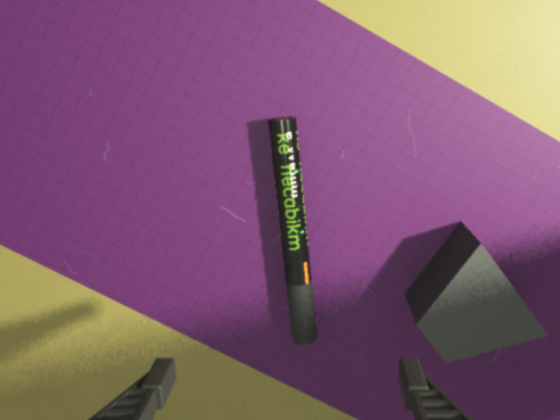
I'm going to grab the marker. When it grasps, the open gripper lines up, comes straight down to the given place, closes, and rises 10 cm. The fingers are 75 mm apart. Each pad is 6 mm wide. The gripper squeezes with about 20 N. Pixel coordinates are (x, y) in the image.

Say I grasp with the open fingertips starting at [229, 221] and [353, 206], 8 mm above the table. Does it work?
Yes.
